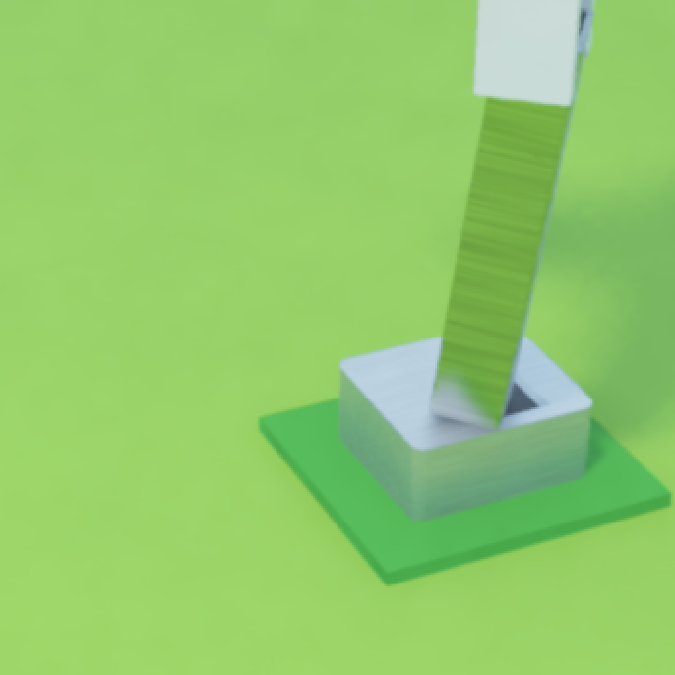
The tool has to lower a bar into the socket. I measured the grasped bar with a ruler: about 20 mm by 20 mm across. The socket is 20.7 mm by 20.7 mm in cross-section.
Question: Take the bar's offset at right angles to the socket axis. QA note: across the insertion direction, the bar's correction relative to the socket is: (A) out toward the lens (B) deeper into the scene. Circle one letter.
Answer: B
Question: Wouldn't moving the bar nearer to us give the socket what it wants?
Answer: No
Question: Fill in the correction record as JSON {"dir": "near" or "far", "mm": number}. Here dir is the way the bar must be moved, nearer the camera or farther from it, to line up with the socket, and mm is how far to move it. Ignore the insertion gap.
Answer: {"dir": "far", "mm": 7}
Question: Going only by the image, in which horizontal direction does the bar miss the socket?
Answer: Leftward
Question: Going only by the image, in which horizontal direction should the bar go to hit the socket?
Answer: Rightward
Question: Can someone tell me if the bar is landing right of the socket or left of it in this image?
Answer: It's landing left of it.
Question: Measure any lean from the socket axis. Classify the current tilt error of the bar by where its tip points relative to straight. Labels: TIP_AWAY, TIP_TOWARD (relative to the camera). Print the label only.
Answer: TIP_AWAY
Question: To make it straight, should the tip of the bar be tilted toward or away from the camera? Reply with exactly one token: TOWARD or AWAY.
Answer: TOWARD
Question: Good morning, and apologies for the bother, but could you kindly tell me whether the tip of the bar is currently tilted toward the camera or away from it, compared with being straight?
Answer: Away
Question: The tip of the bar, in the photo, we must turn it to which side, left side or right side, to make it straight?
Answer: right
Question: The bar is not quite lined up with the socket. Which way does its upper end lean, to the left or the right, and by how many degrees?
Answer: To the right, 6°
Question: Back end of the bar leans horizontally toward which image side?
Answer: Right
